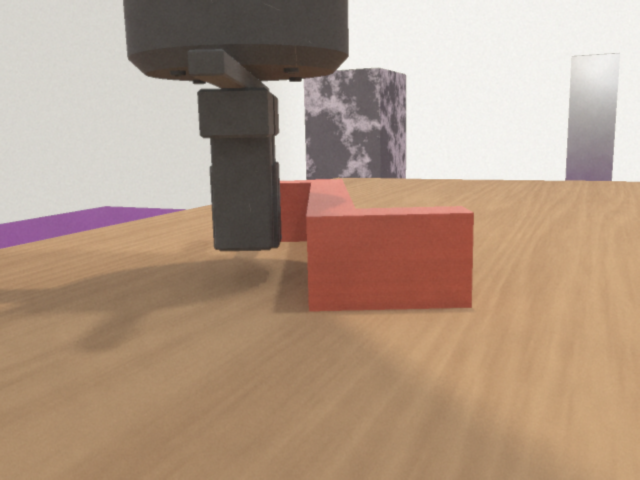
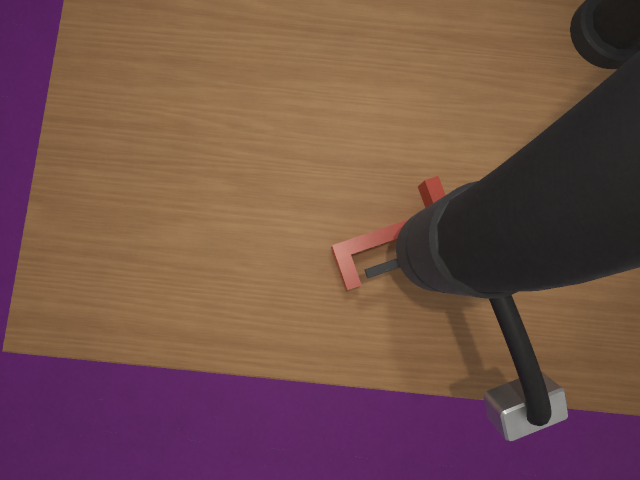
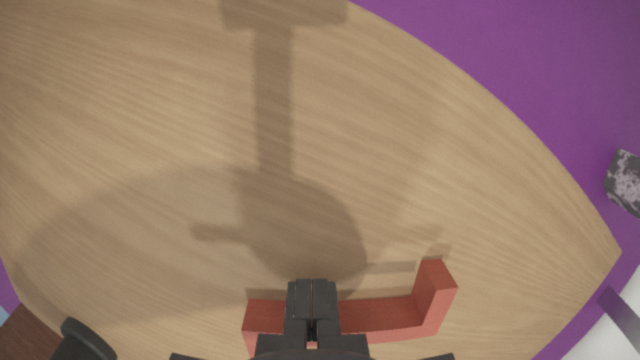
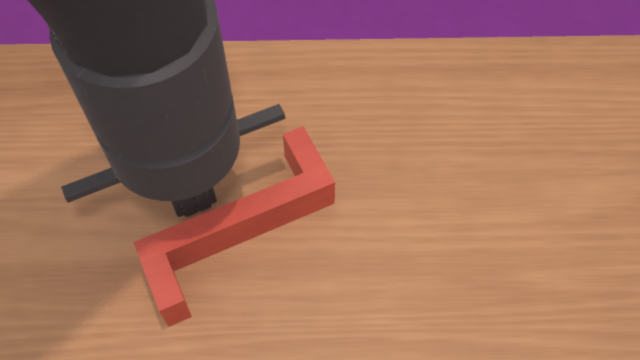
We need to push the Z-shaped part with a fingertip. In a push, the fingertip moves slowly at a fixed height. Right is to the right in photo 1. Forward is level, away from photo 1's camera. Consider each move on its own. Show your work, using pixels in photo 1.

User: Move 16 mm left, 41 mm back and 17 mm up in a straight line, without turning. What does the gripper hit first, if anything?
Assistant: Path of the gripper's tip: (249, 244) to (172, 216)
Height above the table: 12 mm to 29 mm
Nothing is in the way.
Answer: Nothing

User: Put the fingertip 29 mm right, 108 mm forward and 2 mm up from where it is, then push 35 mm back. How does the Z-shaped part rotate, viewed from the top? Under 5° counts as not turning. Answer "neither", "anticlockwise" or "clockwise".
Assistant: Center of mass: (329, 228)
Path: (326, 201) to (327, 209)
The line of the push goes through the center of mass.
That leaves almost no lever to turn it.
Answer: neither

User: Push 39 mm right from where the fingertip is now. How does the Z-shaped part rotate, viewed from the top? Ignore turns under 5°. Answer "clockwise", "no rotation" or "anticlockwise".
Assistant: Center of mass: (329, 228)
Path: (249, 244) to (356, 241)
Looking along the push, its line passes 20 mm right of the center of mass.
Pushing on the right turns it counterclockwise.
Answer: anticlockwise

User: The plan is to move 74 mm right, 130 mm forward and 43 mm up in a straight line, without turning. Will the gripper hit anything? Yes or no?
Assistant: Path of the gripper's tip: (249, 244) to (404, 122)
Height above the table: 12 mm to 55 mm
After 22 mm, a finger hits the Z-shaped part at (310, 214).
Answer: Yes

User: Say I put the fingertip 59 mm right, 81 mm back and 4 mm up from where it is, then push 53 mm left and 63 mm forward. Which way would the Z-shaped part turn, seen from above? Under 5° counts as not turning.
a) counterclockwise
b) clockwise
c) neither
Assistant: Center of mass: (329, 228)
Path: (470, 289) to (261, 243)
Looking along the push, its line passes 43 mm left of the center of mass.
Pushing on the left turns it clockwise.
Answer: b

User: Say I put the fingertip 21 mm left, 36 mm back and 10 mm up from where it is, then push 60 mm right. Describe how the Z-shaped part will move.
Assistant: Center of mass: (329, 228)
Path: (163, 234) to (365, 229)
Looking along the push, its line passes 56 mm right of the center of mass.
Pushing on the right turns it counterclockwise.
Answer: It slides, and turns counterclockwise by about 15° (seen from above).

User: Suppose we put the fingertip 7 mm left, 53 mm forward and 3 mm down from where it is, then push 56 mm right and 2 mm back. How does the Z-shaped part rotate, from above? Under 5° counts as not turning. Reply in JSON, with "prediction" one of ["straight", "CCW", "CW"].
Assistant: Center of mass: (329, 228)
Path: (247, 229) to (373, 227)
Looking along the push, its line passes 31 mm left of the center of mass.
Pushing on the left turns it clockwise.
Answer: {"prediction": "CW"}

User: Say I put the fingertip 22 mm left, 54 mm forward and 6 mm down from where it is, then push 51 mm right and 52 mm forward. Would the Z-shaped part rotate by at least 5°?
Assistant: Center of mass: (329, 228)
Path: (213, 236) to (325, 217)
Looking along the push, its line passes 60 mm left of the center of mass.
Pushing on the left turns it clockwise.
Answer: Yes.
